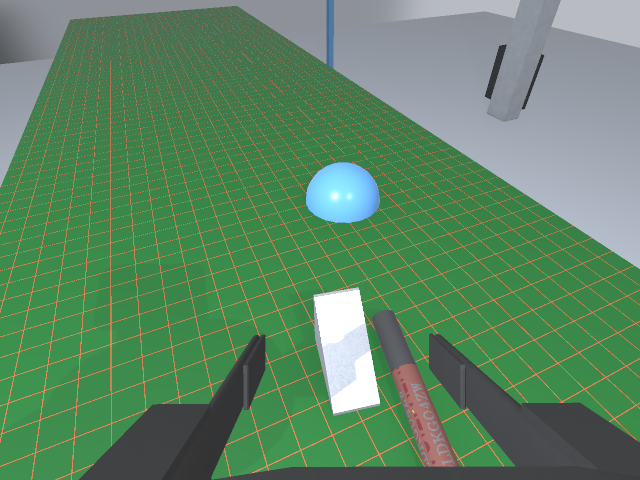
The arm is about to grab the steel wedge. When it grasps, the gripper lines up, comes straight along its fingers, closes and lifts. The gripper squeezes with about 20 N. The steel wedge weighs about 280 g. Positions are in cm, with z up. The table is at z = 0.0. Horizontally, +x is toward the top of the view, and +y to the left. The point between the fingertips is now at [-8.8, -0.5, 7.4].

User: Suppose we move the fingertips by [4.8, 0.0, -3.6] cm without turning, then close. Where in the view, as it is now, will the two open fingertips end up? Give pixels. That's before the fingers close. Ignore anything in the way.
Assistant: [281, 312] and [399, 312]

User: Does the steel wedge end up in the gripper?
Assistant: No
